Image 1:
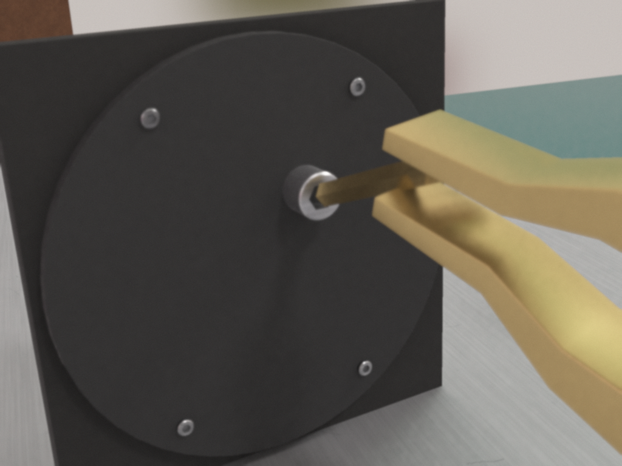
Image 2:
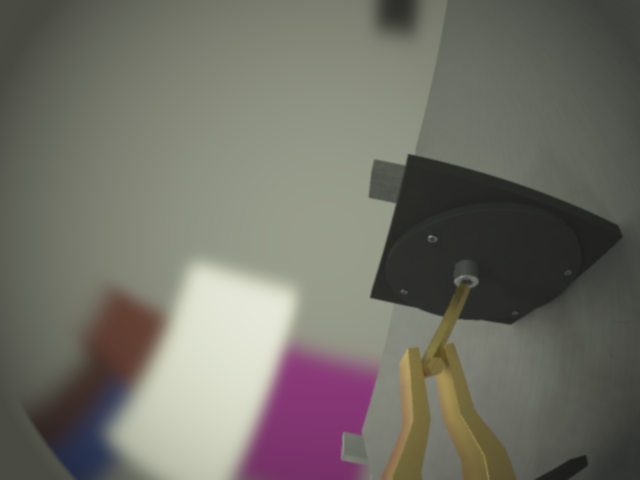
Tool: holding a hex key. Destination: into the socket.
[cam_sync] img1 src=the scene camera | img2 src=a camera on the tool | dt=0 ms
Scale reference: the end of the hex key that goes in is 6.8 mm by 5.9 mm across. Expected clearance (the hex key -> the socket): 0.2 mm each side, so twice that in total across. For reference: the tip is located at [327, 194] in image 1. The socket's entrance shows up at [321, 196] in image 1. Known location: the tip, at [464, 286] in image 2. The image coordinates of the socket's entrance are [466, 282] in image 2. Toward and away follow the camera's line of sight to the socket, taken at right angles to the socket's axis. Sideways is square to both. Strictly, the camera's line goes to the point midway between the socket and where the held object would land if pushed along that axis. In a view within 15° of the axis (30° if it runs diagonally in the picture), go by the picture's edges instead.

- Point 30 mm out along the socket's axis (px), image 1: [389, 229]
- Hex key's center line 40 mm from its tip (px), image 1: [415, 172]
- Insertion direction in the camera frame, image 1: [-0.49, -0.28, 0.83]
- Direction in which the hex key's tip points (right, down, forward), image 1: [-0.43, 0.07, 0.90]
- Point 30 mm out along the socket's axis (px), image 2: [464, 341]
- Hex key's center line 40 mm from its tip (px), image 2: [429, 359]
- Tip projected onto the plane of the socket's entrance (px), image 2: [464, 281]
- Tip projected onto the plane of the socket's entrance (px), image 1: [321, 191]

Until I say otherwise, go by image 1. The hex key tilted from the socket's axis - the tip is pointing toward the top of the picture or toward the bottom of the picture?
Down

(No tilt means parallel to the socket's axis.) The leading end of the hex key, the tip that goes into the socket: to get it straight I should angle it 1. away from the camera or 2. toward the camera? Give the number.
2

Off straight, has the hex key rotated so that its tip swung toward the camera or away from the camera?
Away from the camera
